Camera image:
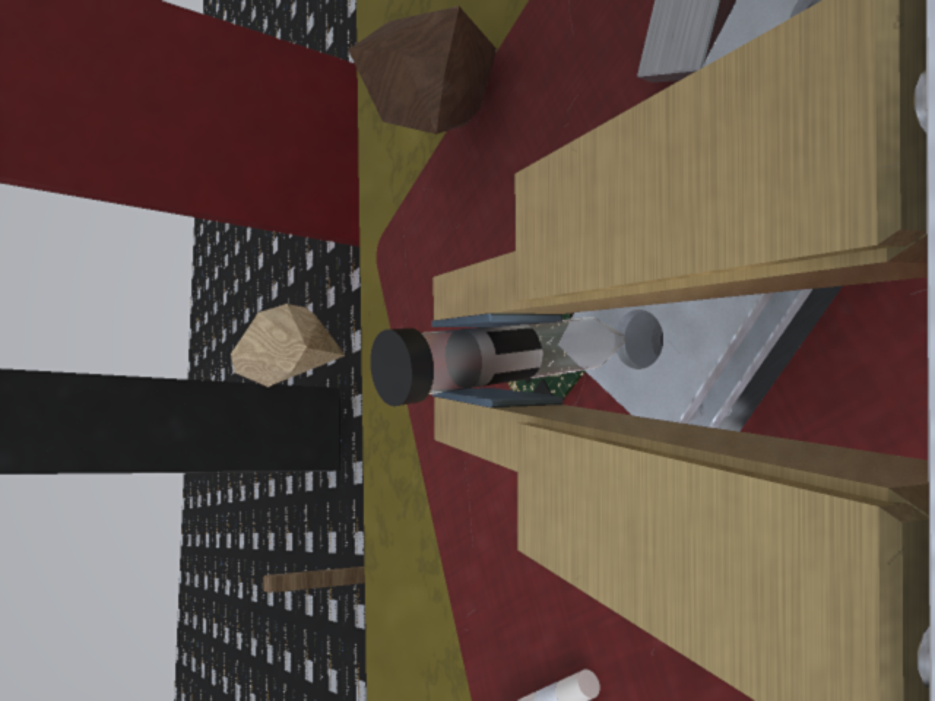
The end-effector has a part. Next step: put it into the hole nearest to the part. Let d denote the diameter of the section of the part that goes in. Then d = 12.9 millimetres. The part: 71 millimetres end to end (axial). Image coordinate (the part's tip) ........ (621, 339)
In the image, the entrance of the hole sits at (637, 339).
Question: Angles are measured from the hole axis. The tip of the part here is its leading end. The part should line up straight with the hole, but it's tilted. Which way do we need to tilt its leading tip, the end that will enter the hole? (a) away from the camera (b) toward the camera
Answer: a
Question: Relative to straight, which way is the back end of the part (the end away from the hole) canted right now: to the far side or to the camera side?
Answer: Far side
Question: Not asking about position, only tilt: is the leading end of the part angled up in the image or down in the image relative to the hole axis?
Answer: Up
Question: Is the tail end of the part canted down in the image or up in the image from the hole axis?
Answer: Down
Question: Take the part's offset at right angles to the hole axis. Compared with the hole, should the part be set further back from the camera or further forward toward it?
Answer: Further forward
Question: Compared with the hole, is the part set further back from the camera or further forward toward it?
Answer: Further back
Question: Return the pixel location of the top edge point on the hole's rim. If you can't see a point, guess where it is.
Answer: (638, 309)
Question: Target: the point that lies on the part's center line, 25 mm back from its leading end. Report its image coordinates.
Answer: (553, 347)
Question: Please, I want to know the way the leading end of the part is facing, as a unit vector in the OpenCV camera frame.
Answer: [0.78, -0.09, 0.62]
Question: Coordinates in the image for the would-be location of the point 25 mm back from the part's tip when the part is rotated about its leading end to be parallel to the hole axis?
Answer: (555, 339)
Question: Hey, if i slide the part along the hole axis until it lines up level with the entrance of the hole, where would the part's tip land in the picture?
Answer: (634, 339)
